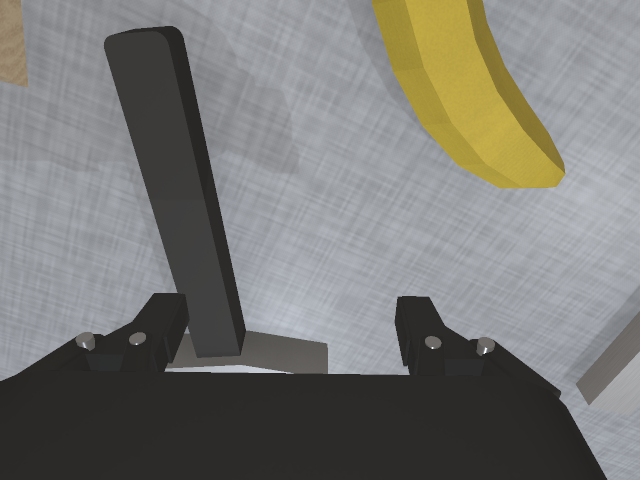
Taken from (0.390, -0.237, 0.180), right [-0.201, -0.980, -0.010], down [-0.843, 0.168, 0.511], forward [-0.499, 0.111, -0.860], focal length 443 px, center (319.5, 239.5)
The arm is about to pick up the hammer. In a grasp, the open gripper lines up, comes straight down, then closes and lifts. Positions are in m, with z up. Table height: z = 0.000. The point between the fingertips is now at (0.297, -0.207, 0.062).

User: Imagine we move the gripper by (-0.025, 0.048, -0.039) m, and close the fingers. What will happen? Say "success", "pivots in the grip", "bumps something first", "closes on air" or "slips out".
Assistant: closes on air

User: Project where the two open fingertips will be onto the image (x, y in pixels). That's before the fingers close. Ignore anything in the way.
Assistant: (130, 308) and (285, 310)

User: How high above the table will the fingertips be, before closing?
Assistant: 0.022 m
